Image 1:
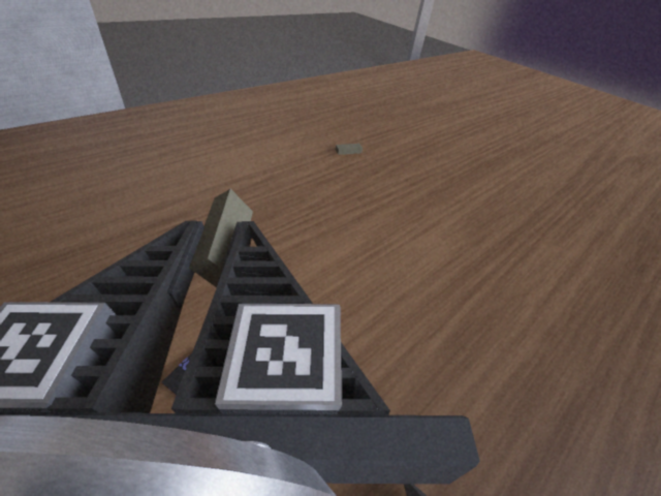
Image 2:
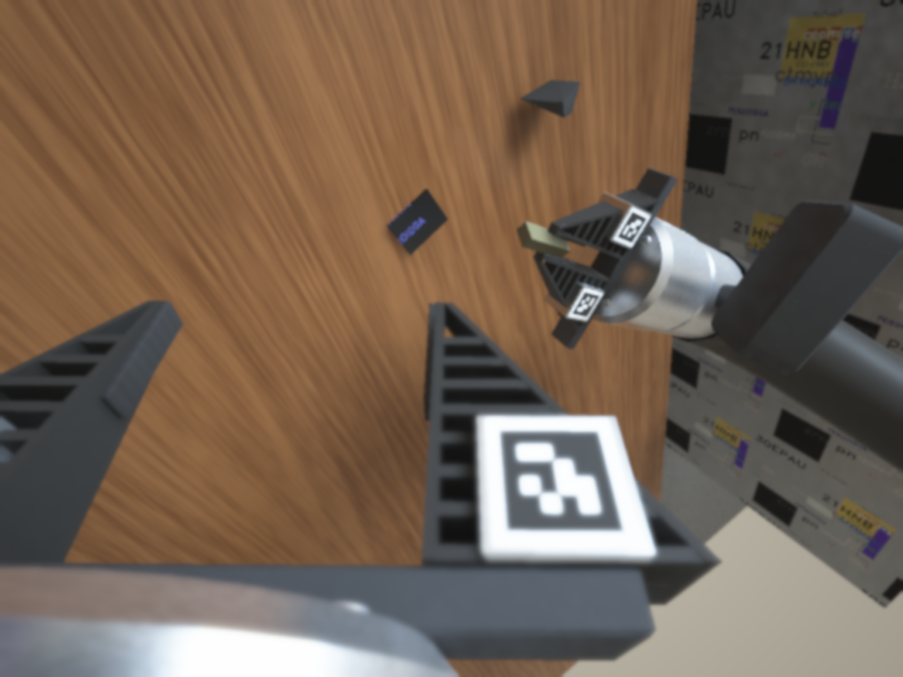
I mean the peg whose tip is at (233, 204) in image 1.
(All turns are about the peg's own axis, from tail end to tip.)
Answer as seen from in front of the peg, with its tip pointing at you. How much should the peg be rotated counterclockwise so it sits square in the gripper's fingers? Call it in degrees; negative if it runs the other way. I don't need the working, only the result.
30
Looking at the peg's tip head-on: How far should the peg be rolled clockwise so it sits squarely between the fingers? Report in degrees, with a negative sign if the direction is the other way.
-30
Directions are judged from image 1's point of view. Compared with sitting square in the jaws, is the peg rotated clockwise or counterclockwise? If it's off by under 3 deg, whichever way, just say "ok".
counterclockwise
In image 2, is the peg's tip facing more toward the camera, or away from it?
toward
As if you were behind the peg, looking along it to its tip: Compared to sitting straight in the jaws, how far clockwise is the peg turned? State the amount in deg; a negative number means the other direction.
-30
